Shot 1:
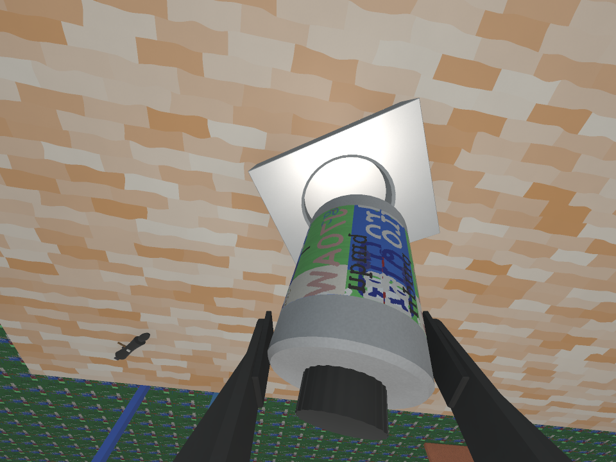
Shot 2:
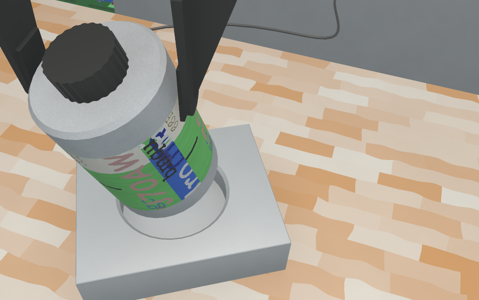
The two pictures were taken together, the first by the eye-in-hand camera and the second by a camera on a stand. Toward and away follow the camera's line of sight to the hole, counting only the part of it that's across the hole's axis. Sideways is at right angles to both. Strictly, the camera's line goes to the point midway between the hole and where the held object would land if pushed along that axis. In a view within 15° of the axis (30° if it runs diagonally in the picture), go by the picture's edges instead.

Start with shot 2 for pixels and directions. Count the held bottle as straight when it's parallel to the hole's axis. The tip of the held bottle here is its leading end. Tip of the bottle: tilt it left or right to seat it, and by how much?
Left by 16°

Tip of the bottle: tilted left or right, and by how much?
Right by 16°

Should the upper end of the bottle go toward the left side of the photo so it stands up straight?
No

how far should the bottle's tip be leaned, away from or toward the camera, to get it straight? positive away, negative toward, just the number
-10°

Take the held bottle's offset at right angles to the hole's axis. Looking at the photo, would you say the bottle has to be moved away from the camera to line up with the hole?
Yes

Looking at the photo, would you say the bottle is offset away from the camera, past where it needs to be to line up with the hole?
No

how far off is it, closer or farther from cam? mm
closer, 9 mm

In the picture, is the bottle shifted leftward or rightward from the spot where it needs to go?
It's shifted leftward.

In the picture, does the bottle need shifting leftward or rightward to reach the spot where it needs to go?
It needs shifting rightward.

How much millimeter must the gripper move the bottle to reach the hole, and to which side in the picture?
2 mm to the right
